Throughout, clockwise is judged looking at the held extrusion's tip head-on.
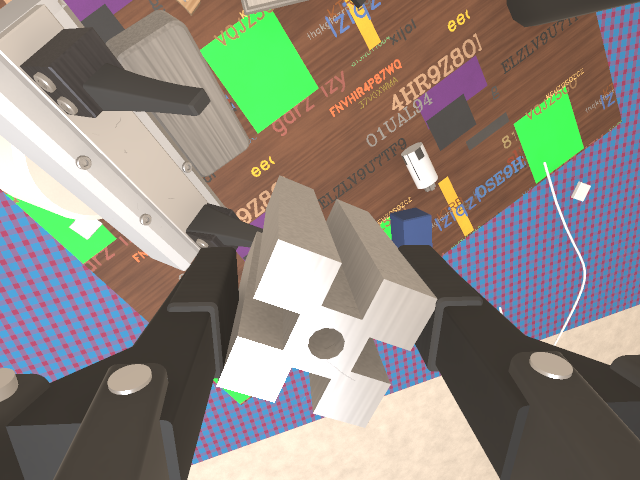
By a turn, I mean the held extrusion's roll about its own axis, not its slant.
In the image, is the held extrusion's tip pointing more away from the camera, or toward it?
away

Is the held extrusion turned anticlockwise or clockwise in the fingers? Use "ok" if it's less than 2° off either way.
anticlockwise
